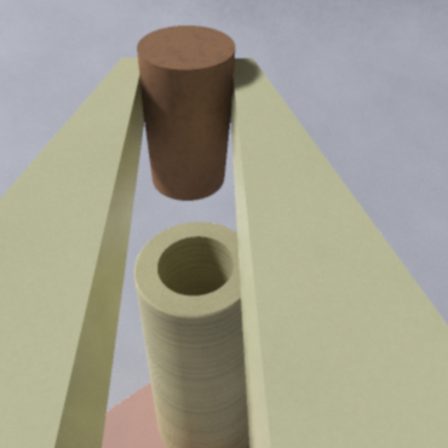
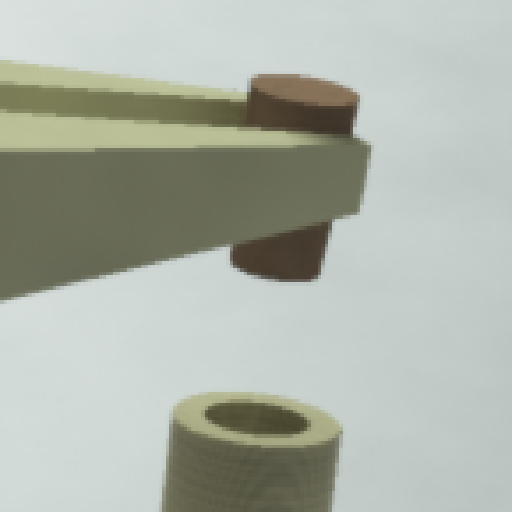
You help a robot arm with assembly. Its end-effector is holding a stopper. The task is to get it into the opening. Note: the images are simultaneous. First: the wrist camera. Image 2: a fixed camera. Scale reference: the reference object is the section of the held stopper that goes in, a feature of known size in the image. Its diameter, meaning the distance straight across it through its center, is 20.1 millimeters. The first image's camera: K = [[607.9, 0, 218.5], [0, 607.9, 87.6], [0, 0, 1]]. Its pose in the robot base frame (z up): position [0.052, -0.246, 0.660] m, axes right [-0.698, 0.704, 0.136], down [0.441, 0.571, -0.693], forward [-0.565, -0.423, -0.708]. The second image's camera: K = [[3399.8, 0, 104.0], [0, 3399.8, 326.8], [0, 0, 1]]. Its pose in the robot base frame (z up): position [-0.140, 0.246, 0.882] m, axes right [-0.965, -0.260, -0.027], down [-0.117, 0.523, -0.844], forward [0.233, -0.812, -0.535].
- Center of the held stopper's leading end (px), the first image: (188, 176)
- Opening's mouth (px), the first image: (195, 264)
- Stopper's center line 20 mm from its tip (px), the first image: (187, 108)
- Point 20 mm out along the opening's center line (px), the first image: (191, 210)
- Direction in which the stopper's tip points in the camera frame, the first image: [-0.01, 0.86, 0.51]
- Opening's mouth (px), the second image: (256, 418)
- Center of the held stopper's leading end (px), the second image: (274, 267)
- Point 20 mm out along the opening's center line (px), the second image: (268, 321)
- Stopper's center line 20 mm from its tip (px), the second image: (291, 169)
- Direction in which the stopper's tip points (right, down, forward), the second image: [-0.14, 0.94, 0.32]
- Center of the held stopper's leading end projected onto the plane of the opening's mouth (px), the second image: (256, 418)
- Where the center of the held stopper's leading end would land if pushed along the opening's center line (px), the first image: (195, 264)
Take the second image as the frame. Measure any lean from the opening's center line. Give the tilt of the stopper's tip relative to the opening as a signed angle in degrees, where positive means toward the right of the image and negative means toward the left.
-2.6°
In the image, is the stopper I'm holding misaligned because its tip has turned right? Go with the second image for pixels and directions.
No
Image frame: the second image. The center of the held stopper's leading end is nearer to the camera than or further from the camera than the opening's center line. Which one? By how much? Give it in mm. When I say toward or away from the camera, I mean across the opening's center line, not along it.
0.0 mm
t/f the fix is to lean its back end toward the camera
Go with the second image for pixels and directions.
false
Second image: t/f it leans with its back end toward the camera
true
